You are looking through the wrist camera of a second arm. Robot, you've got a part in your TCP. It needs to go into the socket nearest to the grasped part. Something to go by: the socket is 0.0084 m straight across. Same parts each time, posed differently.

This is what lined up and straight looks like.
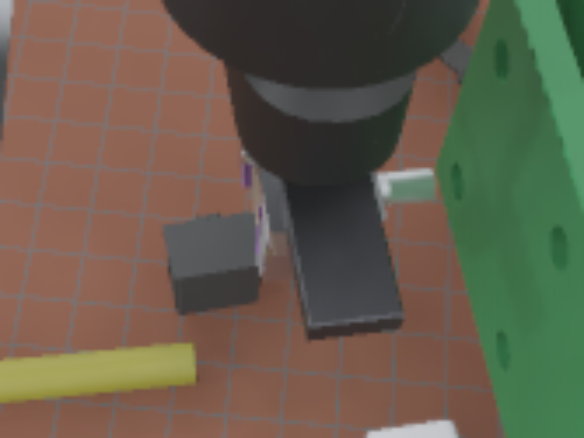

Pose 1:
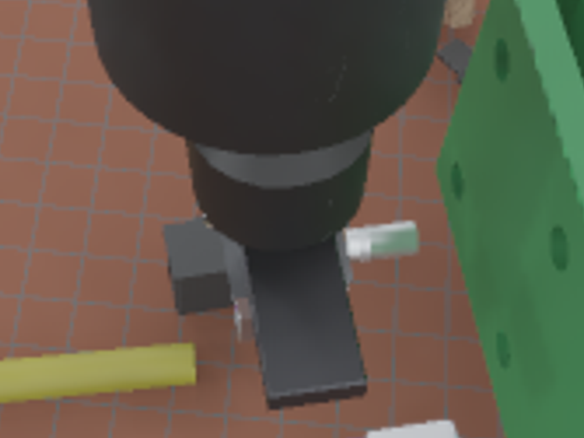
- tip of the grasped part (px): (414, 237)

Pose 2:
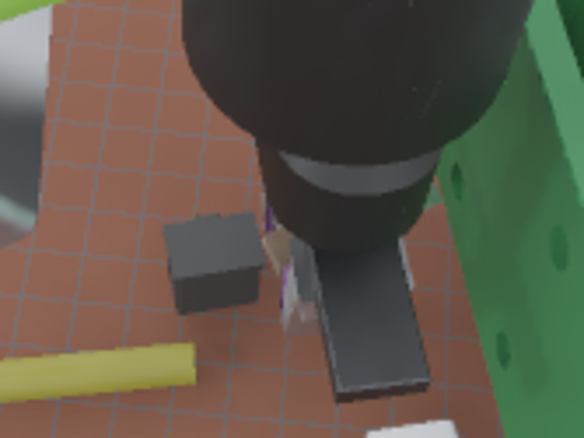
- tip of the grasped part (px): (432, 188)

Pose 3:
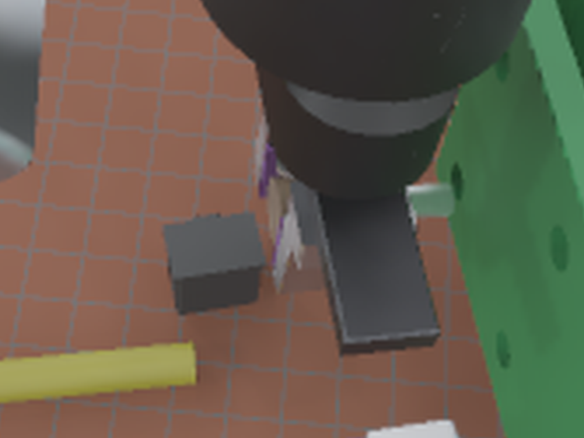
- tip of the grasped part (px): (448, 199)
